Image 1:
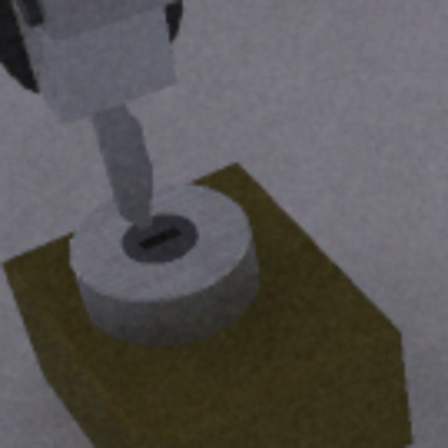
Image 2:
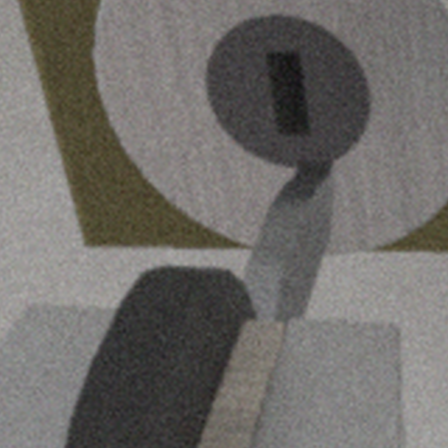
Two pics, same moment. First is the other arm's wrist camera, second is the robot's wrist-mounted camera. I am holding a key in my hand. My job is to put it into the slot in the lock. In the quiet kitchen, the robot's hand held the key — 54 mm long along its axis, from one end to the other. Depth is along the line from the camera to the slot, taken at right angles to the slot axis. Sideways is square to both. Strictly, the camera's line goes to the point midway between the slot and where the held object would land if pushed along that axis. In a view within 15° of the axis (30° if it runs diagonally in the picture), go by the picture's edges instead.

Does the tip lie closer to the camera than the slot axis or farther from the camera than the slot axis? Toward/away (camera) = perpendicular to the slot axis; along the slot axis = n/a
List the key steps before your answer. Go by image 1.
Image 1: tip at [144, 222], slot at [160, 238]
Image 2: tip at [318, 172], slot at [288, 94]
Let g be the gap along the axis, d the offset away from image 1's camera, and s the offset to the right in image 1
s ≈ -1.7 mm
In image 1 it looks 3.0 mm out along the axis: 0.78 g + 0.63 d = 3.0
In image 2 it looks 4.1 mm across the axis (right is positive): -0.98 d - 0.19 s = 4.1
Solving: g = 7.0 mm, d = -3.9 mm
So: closer
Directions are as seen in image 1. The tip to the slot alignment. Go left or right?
right
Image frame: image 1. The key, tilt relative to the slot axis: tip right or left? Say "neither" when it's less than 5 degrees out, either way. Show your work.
Tip at [144, 222]
20 mm back along its center line: [115, 118]
If it were straight, that would be at [116, 118]
The difference has a component of 0.6 px left
At about 6.82 px/mm, that's 0.6 / 6.82 = 0.1 mm
Its tail end leans asin(0.1 / 20) = 0° that way
So: neither
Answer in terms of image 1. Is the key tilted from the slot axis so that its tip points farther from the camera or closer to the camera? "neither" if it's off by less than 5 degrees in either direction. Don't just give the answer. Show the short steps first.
Tip at [144, 222]
20 mm back along its center line: [115, 118]
If it were straight, that would be at [116, 118]
The difference has a component of 0.1 px farther from the camera
At about 3.96 px/mm, that's 0.1 / 3.96 = 0.0 mm
Its tail end leans asin(0.0 / 20) = 0° that way
So: neither
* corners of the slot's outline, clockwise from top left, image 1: [137, 242], [174, 226], [182, 234], [144, 251]
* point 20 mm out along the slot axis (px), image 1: [133, 139]
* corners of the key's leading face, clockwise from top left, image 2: [300, 159], [333, 161], [335, 185], [303, 183]
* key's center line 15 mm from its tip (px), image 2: [278, 285]
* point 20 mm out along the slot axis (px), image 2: [231, 231]
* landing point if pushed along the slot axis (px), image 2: [334, 128]
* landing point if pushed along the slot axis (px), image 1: [153, 255]
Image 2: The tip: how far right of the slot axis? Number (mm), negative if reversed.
+4.1
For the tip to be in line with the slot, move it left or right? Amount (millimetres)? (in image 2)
left, 4.1 mm
